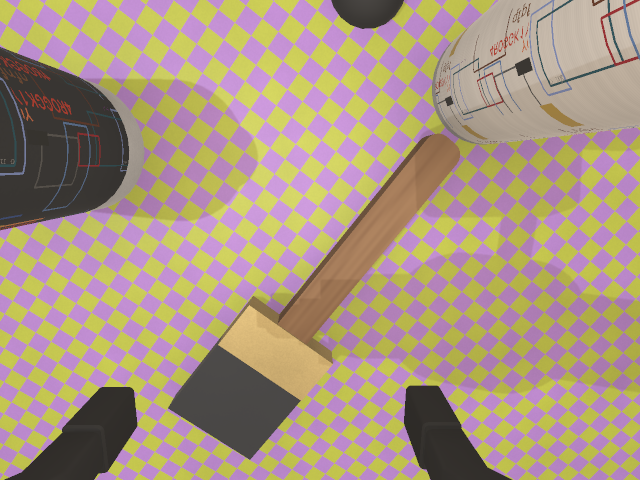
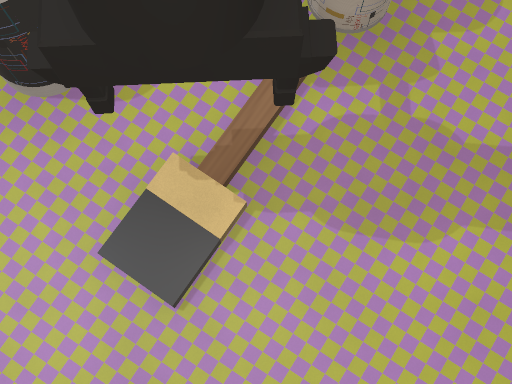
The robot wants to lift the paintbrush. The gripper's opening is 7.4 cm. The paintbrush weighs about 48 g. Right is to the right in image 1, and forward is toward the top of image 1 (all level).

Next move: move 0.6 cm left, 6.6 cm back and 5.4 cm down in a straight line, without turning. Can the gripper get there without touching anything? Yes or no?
Yes
